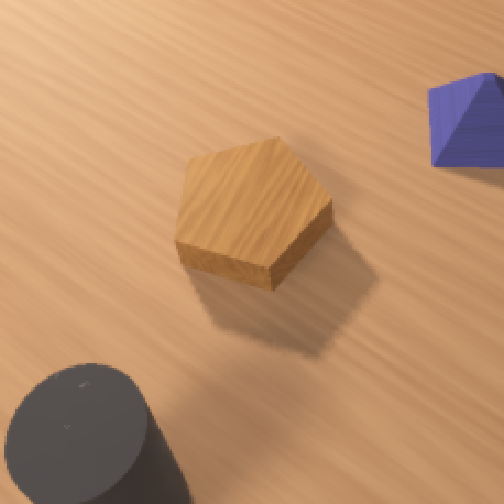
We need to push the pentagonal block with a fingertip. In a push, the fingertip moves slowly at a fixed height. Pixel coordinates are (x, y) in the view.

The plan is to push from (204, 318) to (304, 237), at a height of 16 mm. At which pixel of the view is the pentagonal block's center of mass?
(250, 210)

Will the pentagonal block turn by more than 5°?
Yes
